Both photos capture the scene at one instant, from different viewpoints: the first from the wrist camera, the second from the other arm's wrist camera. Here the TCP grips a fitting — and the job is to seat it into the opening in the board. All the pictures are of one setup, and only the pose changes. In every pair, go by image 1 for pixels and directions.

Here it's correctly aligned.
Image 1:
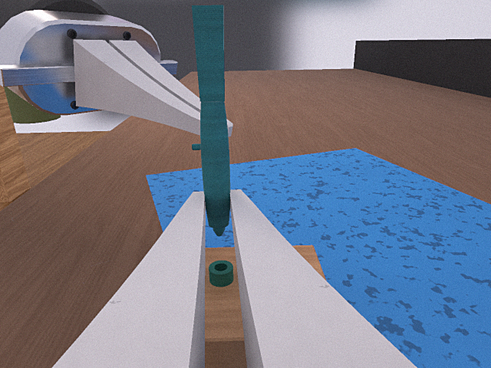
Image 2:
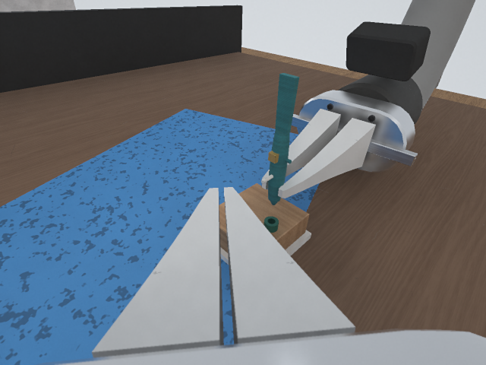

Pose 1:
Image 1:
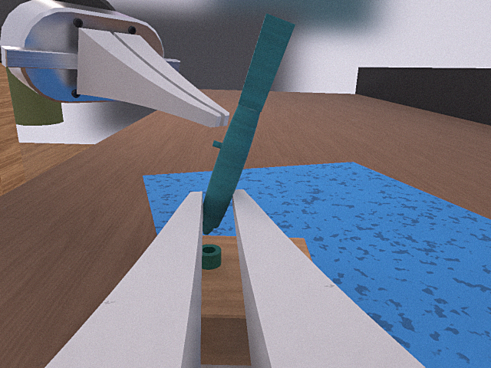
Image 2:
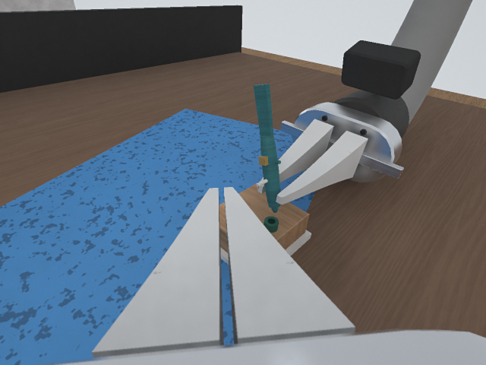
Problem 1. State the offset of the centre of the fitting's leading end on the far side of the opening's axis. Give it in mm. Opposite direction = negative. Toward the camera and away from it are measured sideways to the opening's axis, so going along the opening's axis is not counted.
-1.2
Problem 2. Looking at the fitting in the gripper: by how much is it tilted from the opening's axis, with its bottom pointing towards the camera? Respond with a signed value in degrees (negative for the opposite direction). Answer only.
-6
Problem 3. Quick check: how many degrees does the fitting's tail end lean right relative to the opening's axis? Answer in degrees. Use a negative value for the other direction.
17

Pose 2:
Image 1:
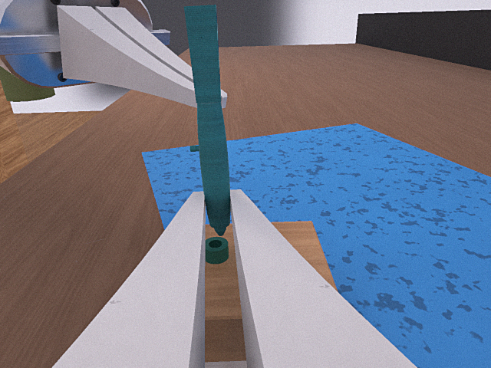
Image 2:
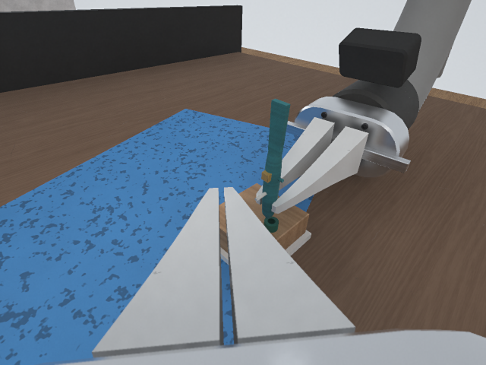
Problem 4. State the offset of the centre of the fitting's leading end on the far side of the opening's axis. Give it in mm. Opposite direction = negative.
1.8
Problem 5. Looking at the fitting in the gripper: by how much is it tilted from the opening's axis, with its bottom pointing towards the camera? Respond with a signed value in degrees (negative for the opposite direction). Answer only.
2
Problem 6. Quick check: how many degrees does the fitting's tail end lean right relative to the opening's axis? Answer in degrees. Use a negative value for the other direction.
-1

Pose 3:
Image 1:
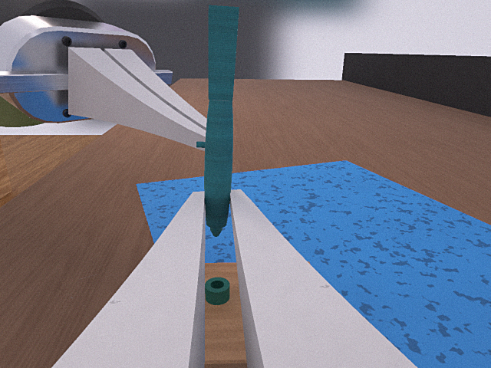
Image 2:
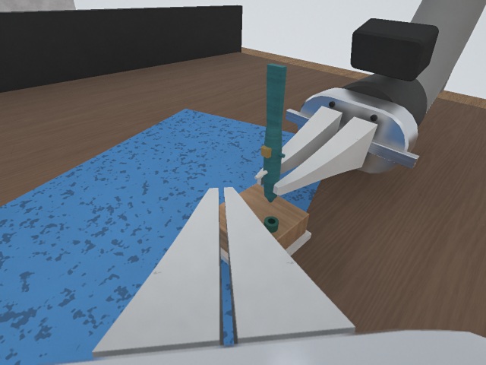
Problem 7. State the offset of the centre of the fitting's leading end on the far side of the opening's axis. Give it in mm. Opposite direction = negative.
4.1
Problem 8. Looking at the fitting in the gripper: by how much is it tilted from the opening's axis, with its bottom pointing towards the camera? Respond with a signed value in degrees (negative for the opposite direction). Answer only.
1
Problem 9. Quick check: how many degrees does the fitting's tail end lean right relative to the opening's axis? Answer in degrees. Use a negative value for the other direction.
3
